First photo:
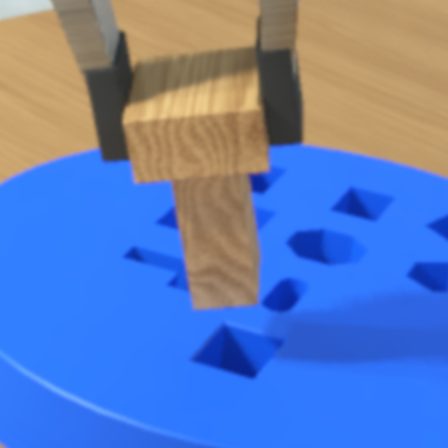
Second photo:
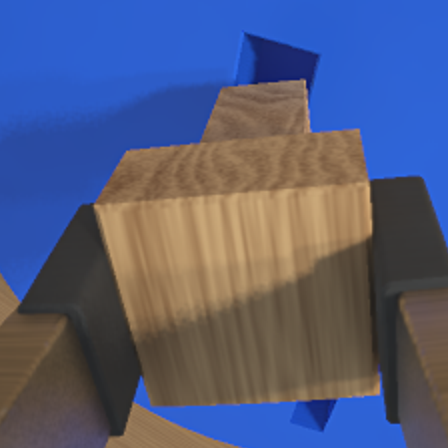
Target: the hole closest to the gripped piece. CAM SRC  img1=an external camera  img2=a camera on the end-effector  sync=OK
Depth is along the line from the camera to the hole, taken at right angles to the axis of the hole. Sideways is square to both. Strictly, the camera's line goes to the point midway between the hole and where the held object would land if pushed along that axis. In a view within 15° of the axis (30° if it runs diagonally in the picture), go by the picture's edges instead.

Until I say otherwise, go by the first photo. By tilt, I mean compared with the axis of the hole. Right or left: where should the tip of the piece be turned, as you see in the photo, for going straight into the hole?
left
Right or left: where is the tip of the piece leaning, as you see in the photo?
right
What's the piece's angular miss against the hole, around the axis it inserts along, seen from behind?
19 degrees counterclockwise
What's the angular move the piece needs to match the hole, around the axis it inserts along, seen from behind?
19 degrees clockwise
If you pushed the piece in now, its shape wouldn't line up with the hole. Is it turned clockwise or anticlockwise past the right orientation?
It's turned anticlockwise past it.
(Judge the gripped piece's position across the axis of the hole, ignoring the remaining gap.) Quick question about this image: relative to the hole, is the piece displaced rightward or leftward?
It's displaced leftward.
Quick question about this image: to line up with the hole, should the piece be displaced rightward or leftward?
It should be displaced rightward.
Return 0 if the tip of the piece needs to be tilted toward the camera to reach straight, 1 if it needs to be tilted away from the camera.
0
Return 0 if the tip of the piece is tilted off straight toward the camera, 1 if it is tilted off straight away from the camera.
1
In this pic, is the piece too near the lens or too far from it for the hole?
Too far
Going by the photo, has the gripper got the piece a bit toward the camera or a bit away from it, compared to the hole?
A bit away from the camera, 2 mm.
